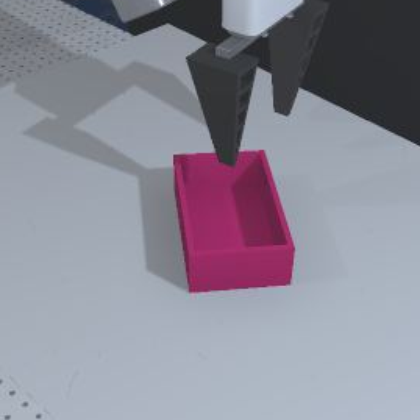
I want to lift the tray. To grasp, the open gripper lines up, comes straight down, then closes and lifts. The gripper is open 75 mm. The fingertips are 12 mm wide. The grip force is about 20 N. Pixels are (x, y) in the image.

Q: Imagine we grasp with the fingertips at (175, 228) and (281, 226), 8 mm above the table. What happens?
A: It's held firmly, and lifts cleanly.
